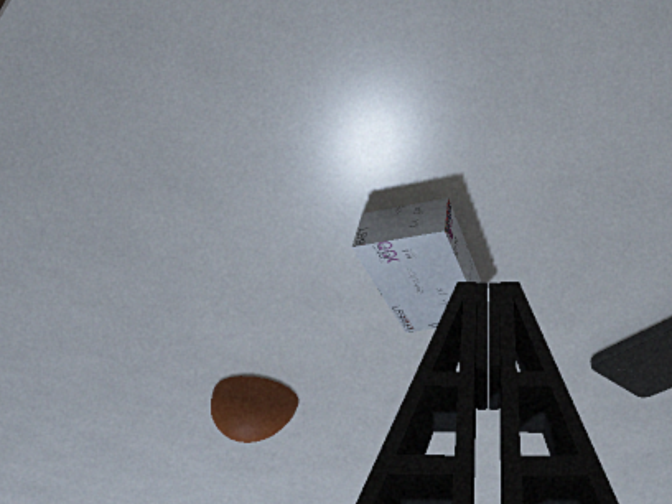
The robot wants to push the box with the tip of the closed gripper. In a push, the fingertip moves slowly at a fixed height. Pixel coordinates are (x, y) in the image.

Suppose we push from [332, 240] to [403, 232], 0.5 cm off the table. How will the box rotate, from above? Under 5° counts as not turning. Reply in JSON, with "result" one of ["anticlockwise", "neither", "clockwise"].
{"result": "clockwise"}
